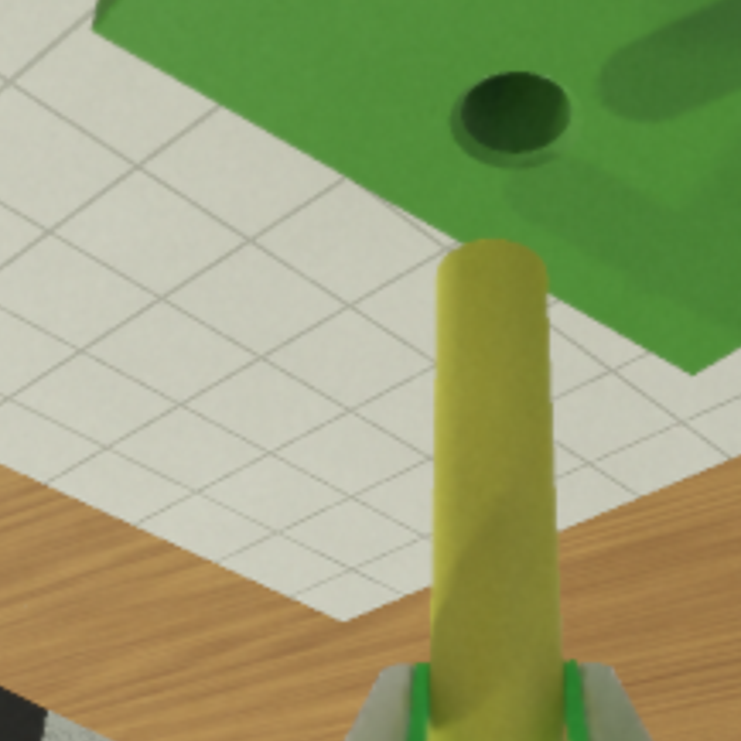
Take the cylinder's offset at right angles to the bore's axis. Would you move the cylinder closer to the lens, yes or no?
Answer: Yes
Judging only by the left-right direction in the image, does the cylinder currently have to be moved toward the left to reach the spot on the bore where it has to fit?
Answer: No
